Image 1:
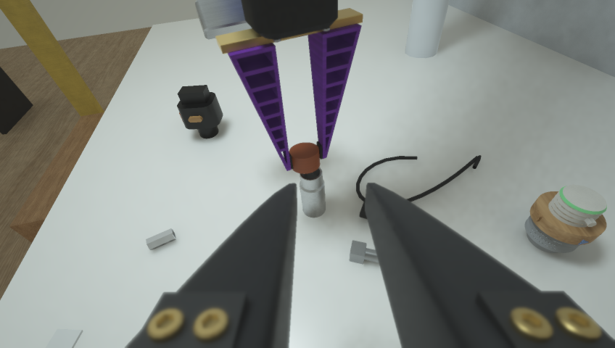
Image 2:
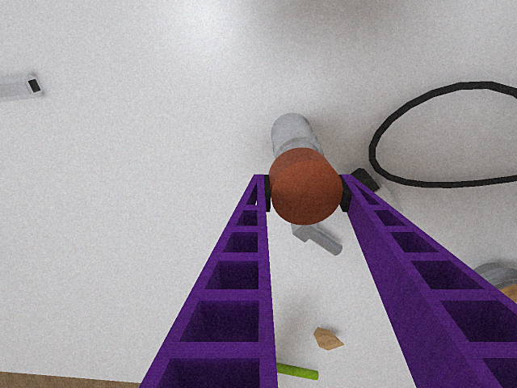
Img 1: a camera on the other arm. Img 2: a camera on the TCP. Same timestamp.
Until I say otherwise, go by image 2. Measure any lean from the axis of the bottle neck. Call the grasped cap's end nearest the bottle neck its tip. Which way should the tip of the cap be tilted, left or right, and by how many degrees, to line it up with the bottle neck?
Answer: Right, 4 degrees
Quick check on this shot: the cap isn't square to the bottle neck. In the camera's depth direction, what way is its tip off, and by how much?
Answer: Away from the camera, 6°
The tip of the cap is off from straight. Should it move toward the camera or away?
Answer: toward
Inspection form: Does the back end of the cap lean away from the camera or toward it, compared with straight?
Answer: The back end leans 6° toward the camera.
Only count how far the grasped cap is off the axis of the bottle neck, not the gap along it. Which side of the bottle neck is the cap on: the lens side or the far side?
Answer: the lens side
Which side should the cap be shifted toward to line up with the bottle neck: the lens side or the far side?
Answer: the far side
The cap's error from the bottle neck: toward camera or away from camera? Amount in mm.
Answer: Toward camera, 4.4 mm.
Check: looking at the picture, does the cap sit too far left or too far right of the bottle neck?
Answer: Too far left
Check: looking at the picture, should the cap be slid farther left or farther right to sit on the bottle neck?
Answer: Farther right
